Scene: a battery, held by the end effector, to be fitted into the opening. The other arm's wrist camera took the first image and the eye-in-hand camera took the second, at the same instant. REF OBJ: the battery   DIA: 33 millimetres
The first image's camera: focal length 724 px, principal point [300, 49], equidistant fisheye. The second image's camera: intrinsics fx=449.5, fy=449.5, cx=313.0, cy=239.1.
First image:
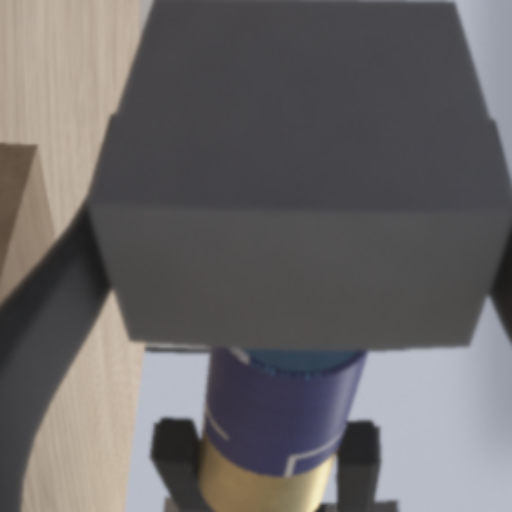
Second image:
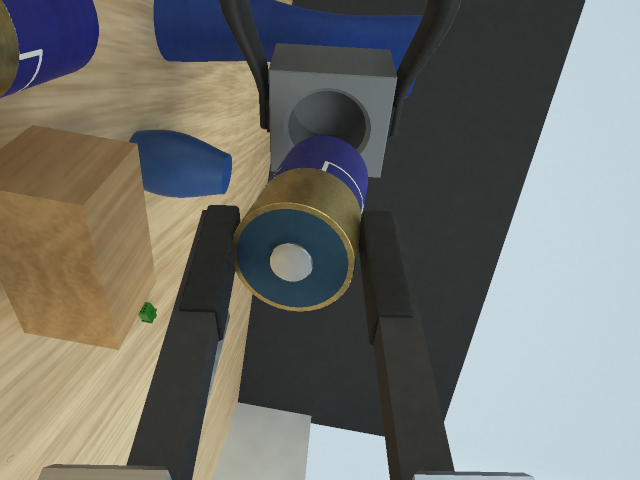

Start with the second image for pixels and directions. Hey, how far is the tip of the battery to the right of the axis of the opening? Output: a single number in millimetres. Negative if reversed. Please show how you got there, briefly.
Leading end at [324, 178], opening at [326, 130]
Gap along the axis ≈ 32.1 mm
Pushed straight in, it lands at [325, 136]
Its miss has a component of 0.8 px to the left
Scale that way ≈ 2.33 px/mm
Offset = 0.8 / 2.33 = 0.3 mm
Final answer: -0.3

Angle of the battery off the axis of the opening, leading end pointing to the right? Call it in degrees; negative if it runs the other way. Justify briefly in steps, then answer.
Leading end at [324, 178]
50 mm back along its center line: [299, 241]
If it were straight, that would be at [321, 273]
The difference has a component of 22.1 px to the left
At about 3.47 px/mm, that's 22.1 / 3.47 = 6.4 mm
Its tail end leans asin(6.4 / 50) = 7° that way, so its leading end points to the right
Final answer: 7

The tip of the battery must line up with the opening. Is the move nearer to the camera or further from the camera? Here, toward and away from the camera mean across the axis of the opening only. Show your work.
The second image: leading end at [324, 178], opening at [326, 130]
The first image: leading end at [294, 317], opening at [296, 228]
Let g be the gap along the axis, d the offset away from the second image's camera, and s the offset to the right in the second image
s ≈ -0.3 mm
In the second image it looks 17.6 mm out along the axis: 0.47 g + 0.88 d = 17.6
In the first image it looks 18.7 mm out along the axis: 0.65 g - 0.76 d + 0.03 s = 18.7
Solving: g = 32.1 mm, d = 2.8 mm
Final answer: nearer

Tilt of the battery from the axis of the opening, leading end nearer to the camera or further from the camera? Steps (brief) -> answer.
If it were straight, the battery would be seen about 34° from end-on
It's seen about 22° from end-on
Its tail end leans 34 - 22 = 12° nearer to the camera, so its leading end points further from the camera
Final answer: further
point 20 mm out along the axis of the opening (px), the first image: [295, 295]
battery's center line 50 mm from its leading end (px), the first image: [266, 454]
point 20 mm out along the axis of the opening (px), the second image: [326, 155]
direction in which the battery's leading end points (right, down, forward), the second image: [0.16, -0.47, 0.87]
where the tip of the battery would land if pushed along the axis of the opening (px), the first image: [295, 215]

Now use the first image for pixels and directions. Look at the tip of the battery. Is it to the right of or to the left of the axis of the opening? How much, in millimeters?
left, 0.2 mm

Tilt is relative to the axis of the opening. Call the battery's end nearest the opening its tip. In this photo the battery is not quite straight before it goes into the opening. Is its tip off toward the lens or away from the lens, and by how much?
Away from the lens, 13°

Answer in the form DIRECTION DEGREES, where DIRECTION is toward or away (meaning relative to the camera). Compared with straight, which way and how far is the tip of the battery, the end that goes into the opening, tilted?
away 13
